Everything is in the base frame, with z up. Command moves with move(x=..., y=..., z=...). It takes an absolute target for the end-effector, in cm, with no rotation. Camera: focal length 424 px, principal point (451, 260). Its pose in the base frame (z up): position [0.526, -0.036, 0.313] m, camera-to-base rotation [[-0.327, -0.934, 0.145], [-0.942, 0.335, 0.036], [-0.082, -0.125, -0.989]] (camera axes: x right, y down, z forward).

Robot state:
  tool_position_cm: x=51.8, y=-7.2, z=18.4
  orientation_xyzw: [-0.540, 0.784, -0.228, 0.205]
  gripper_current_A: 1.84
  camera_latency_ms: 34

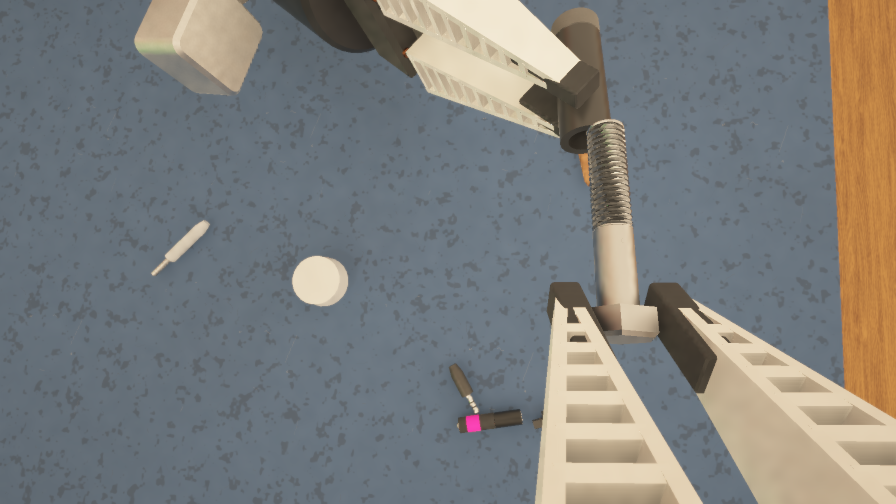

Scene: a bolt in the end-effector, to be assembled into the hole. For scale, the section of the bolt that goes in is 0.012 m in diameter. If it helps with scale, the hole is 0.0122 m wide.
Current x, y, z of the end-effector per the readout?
x=51.8, y=-7.2, z=18.4
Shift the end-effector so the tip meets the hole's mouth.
move(x=52.0, y=-6.9, z=17.4)
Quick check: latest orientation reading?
[-0.540, 0.784, -0.228, 0.205]
